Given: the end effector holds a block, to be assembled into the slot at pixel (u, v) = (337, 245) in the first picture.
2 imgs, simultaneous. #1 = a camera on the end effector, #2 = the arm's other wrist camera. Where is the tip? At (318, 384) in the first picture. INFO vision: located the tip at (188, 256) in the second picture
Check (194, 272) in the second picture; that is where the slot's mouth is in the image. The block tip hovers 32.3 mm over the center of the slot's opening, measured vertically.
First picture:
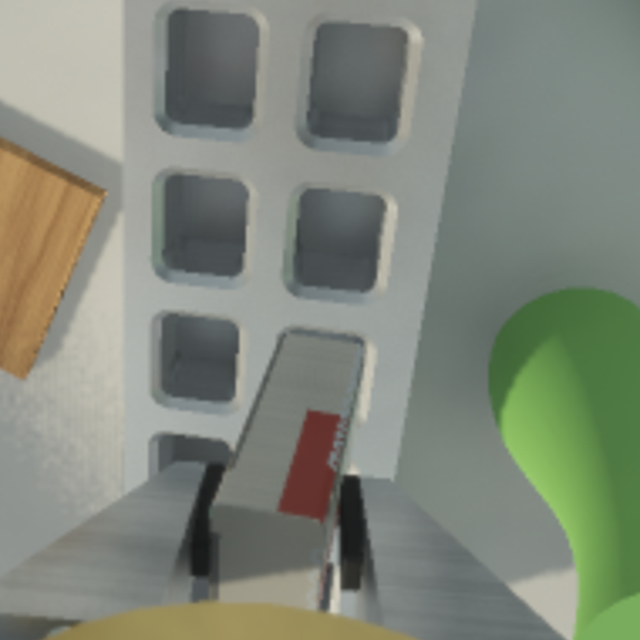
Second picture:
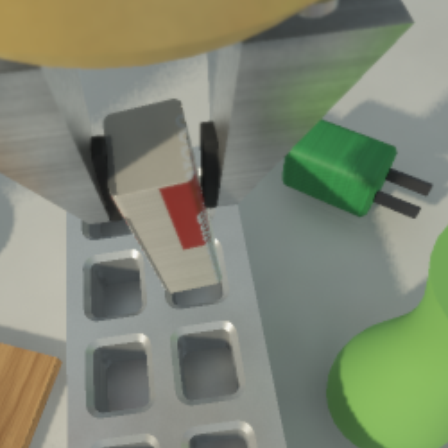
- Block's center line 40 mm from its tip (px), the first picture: (269, 549)
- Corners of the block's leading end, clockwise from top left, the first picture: (278, 331), (367, 344), (356, 435), (273, 422)
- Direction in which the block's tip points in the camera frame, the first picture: [0.24, -0.49, 0.84]
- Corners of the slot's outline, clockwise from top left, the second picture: (165, 249), (215, 241), (224, 296), (172, 304)
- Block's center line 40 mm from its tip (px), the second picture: (150, 156)
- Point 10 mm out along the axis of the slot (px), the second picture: (191, 257)
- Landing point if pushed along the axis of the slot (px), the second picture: (198, 306)
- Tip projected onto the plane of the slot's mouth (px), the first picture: (330, 301)
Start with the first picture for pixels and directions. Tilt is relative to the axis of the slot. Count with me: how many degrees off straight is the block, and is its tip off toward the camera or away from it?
2 degrees, toward the camera.
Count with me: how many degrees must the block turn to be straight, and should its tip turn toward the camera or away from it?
2 degrees, away from the camera.
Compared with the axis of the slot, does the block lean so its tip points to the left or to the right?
Right
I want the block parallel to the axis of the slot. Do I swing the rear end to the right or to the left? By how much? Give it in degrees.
Right, 5 deg
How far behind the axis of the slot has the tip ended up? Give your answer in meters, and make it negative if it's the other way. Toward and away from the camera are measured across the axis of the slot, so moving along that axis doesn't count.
+0.0121
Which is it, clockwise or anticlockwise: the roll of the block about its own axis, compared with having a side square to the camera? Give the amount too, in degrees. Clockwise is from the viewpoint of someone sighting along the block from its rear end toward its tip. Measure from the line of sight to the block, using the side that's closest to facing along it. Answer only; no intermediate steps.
Anticlockwise, 9 deg
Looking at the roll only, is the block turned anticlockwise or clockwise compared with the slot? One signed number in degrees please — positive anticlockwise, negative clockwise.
+1
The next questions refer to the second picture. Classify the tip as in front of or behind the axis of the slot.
In front
